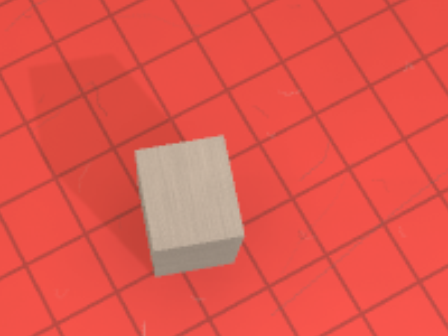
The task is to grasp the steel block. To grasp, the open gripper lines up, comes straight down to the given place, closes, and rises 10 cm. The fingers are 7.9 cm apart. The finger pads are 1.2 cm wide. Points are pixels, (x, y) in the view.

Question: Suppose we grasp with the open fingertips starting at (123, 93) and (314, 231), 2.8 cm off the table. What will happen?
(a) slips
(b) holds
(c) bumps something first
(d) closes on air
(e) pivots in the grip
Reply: a
